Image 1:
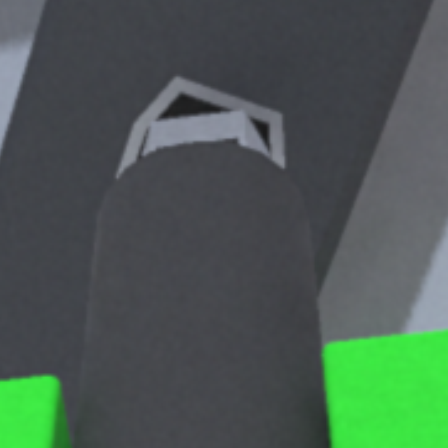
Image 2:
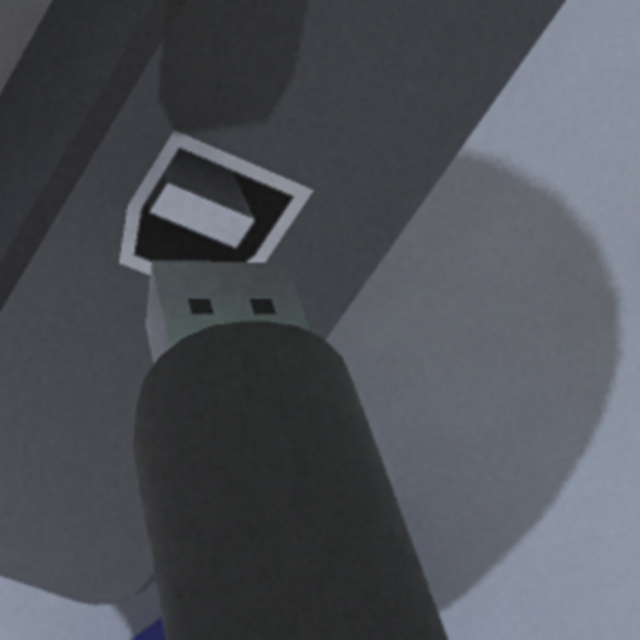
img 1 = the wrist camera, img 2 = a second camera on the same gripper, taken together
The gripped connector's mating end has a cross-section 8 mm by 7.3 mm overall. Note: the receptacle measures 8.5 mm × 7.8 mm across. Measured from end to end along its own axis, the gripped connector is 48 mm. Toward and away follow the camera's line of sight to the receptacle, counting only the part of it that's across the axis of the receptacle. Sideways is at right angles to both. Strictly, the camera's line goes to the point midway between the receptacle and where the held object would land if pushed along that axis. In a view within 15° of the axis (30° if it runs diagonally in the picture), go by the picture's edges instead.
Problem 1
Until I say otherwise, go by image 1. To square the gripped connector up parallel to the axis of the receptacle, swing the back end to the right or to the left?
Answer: left

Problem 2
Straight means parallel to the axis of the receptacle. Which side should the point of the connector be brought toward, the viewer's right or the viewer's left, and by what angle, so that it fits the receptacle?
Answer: The viewer's right, 5°
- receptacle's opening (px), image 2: (204, 222)
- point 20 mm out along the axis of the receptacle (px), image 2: (278, 404)
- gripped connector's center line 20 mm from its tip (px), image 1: (205, 308)
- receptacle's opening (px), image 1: (205, 163)

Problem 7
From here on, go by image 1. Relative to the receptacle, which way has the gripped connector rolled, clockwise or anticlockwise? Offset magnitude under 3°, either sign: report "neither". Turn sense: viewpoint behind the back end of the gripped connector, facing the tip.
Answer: anticlockwise

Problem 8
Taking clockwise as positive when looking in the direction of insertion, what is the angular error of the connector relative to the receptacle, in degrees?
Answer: -26°
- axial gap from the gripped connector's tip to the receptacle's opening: 8 mm
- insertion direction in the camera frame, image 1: [0.08, -0.47, 0.88]

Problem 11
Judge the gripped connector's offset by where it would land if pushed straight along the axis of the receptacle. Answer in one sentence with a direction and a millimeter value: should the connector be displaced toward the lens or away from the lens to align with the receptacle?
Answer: It should be displaced 2 mm away from the lens.
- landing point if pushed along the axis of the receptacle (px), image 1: (215, 133)
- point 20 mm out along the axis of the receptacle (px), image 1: (175, 274)
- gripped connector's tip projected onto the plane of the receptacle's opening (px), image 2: (188, 248)
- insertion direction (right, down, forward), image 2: [-0.08, -0.59, 0.80]
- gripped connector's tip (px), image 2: (212, 314)
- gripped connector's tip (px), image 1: (205, 171)
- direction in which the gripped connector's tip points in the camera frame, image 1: [0.00, -0.51, 0.86]

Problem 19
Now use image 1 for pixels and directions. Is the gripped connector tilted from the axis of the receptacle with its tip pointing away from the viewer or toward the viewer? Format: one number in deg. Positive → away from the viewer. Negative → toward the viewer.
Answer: -1

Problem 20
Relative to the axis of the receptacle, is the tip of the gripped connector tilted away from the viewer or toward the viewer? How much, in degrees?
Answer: 1° toward
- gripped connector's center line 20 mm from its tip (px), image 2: (263, 502)

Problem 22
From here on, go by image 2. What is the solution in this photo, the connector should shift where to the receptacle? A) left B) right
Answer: B

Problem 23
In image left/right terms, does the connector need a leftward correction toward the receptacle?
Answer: No
